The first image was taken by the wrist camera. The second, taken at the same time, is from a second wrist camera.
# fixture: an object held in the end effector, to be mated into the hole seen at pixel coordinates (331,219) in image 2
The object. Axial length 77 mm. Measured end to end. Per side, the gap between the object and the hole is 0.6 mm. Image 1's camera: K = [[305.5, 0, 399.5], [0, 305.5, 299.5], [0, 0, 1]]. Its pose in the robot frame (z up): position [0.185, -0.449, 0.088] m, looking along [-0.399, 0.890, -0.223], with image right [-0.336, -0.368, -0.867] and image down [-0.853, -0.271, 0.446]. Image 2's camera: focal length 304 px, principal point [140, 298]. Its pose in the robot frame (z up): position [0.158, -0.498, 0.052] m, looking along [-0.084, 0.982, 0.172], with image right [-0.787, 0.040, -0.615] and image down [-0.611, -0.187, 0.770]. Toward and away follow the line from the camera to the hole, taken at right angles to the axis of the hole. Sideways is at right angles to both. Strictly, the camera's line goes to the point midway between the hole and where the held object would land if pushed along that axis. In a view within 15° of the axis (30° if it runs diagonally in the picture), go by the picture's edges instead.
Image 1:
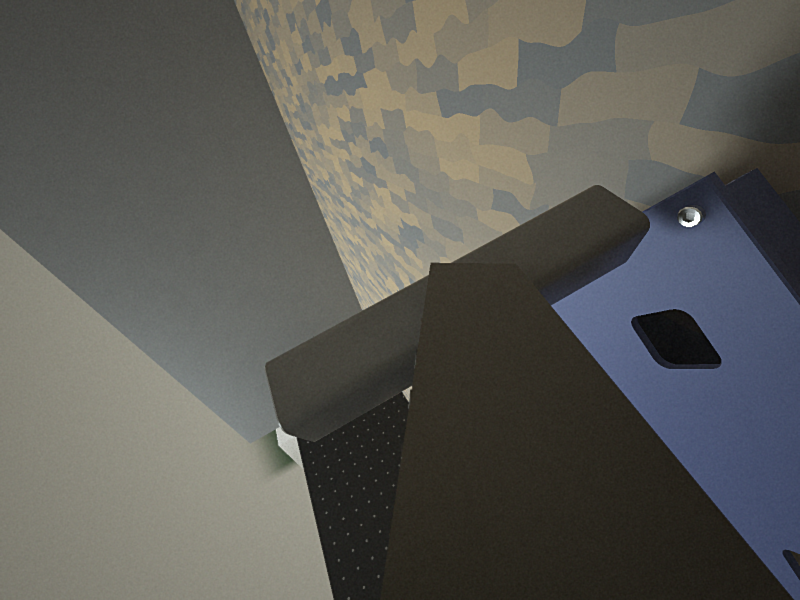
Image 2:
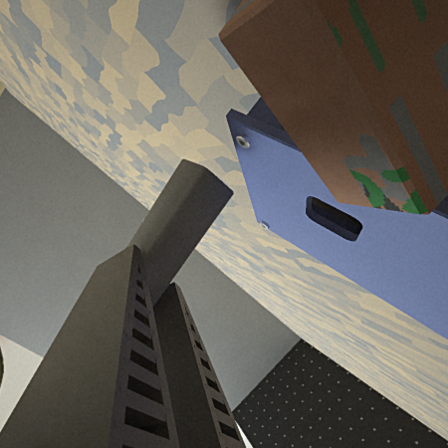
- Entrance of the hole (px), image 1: [671, 340]
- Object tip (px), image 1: [609, 224]
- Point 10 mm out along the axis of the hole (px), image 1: [644, 359]
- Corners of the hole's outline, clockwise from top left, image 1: [626, 318], [685, 306], [728, 369], [660, 369]
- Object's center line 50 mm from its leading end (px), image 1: [410, 336]
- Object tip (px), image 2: [208, 175]
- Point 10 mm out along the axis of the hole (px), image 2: [306, 248]
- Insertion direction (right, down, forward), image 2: [0.62, -0.77, -0.17]
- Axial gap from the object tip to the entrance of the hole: 10.3 mm
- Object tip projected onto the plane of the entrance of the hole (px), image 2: [231, 145]
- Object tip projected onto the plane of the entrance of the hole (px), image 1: [641, 207]

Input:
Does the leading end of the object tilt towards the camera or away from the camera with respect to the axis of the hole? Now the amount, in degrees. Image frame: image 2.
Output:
Towards, 7°

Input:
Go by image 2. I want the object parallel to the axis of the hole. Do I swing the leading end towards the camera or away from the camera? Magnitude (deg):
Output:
Away, 7°

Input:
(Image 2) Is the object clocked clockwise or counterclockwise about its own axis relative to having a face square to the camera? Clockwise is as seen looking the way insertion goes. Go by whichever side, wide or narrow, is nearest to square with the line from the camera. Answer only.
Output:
Clockwise

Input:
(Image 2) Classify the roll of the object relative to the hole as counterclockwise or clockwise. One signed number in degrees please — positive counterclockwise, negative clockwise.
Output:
25

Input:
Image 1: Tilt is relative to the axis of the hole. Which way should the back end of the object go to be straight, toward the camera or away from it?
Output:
Toward the camera, by 8°.

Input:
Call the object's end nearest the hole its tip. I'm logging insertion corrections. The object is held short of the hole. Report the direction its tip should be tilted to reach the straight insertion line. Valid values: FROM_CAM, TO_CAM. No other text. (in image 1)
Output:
FROM_CAM
